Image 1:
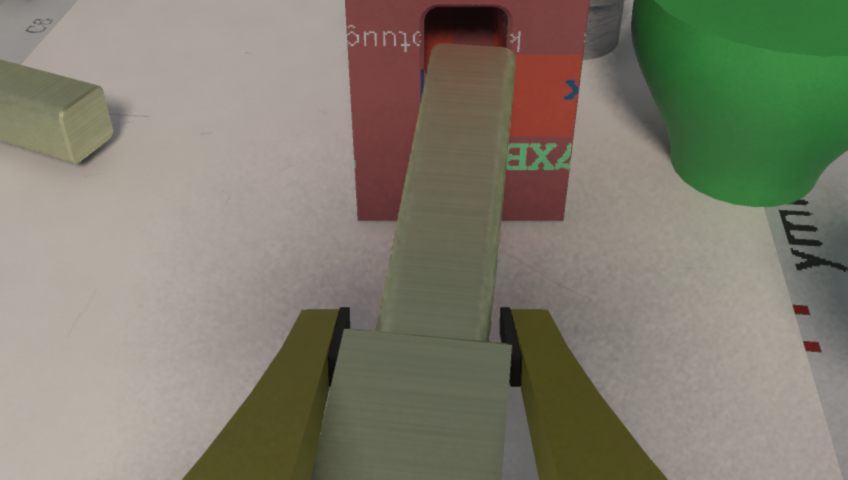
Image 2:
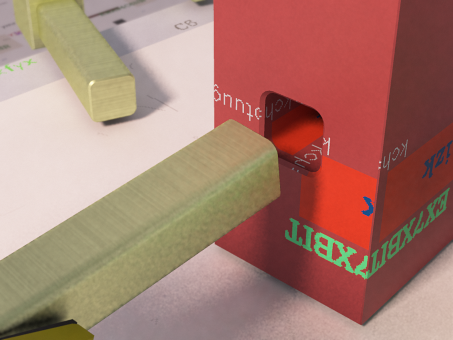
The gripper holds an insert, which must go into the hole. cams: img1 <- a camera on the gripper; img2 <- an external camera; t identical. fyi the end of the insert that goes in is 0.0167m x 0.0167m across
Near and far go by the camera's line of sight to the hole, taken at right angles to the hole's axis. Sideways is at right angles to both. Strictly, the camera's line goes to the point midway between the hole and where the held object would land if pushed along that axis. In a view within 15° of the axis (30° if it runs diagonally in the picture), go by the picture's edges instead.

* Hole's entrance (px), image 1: (465, 47)

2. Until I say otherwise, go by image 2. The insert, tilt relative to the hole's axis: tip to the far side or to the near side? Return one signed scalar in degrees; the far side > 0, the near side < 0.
-11

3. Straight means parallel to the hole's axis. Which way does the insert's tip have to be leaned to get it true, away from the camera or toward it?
Away
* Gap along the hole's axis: 14.4 mm
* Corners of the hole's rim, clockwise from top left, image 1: (423, 8), (509, 8), (504, 83), (423, 83)
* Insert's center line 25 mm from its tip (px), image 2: (172, 211)
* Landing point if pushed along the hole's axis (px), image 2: (293, 133)
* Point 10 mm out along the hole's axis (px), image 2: (264, 150)
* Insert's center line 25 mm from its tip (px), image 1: (460, 162)
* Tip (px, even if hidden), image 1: (472, 78)
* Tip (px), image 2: (255, 157)
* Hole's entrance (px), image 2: (290, 134)
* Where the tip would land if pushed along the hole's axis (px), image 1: (469, 43)

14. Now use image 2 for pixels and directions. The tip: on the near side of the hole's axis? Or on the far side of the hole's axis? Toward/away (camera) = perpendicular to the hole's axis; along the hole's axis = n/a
Near side

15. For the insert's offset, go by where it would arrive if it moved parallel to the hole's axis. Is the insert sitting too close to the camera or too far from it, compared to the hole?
Too close
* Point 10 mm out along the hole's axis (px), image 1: (467, 70)
